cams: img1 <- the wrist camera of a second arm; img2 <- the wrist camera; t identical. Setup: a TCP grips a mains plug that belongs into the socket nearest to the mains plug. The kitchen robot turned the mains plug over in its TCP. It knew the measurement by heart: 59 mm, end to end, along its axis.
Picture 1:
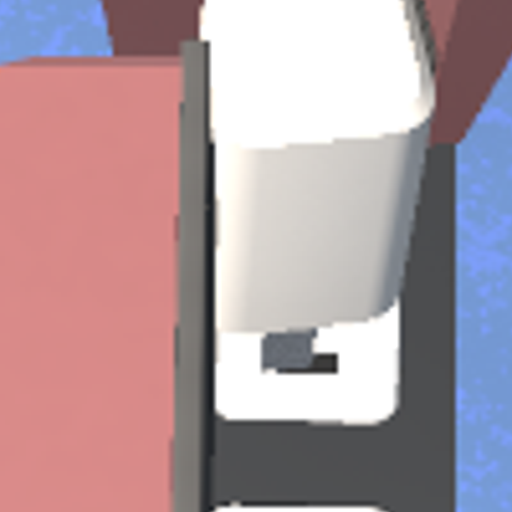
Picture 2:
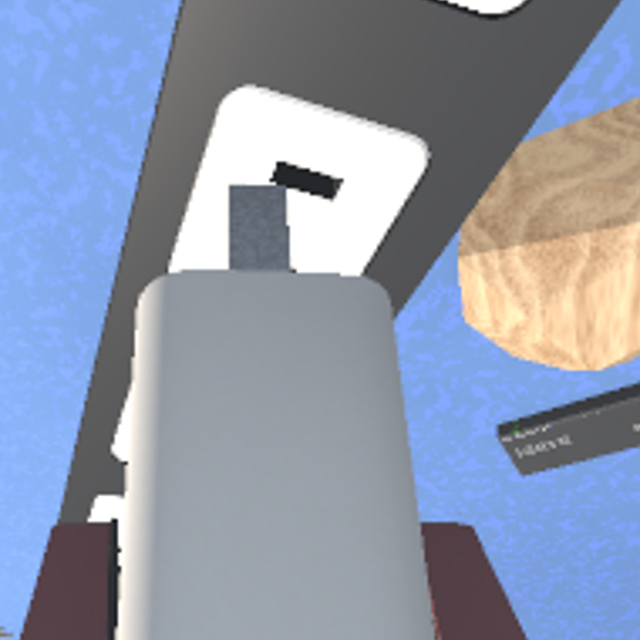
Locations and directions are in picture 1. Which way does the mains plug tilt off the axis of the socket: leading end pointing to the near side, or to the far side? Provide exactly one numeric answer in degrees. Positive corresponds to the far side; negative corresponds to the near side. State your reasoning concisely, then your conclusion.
Leading end at [277, 322]
50 mm back along its center line: [303, 83]
If it were straight, that would be at [256, 81]
The difference has a component of 4.2 px to the near side
At about 7.39 px/mm, that's 4.2 / 7.39 = 0.6 mm
Its back end leans asin(0.6 / 50) = 1° that way, so its leading end points to the far side
Final answer: 1
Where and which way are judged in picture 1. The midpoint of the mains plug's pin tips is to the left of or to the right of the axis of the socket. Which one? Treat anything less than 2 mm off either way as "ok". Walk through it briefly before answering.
Leading end at [277, 322], socket at [308, 320]
Gap along the axis ≈ 1.5 mm
Pushed straight in, it lands at [278, 328]
Its miss has a component of 31.4 px left
Scale that way ≈ 7.98 px/mm
Offset = 31.4 / 7.98 = 3.9 mm
Final answer: left
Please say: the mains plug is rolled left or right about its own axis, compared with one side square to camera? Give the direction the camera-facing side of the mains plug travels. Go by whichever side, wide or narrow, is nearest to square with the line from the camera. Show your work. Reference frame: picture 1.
Across its leading end, its midline runs from [252, 325] to [302, 319]
Square to the camera, that would run from [252, 319] to [302, 324]
So it's rolled about 15° right
Final answer: right
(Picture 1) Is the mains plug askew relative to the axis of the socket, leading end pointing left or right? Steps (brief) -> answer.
Leading end at [277, 322]
50 mm back along its center line: [303, 83]
If it were straight, that would be at [256, 81]
The difference has a component of 46.5 px right
At about 9.24 px/mm, that's 46.5 / 9.24 = 5.0 mm
Its back end leans asin(5.0 / 50) = 6° that way, so its leading end points left
Final answer: left
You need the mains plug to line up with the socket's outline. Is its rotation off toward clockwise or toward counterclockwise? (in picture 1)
It's off toward counterclockwise.
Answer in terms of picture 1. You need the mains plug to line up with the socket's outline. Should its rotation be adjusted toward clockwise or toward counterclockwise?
It should be adjusted toward clockwise.
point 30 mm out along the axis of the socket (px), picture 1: [299, 184]
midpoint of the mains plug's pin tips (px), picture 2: [248, 236]
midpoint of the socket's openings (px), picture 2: [284, 228]
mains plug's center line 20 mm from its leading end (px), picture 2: [252, 370]
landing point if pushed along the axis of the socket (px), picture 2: [249, 227]
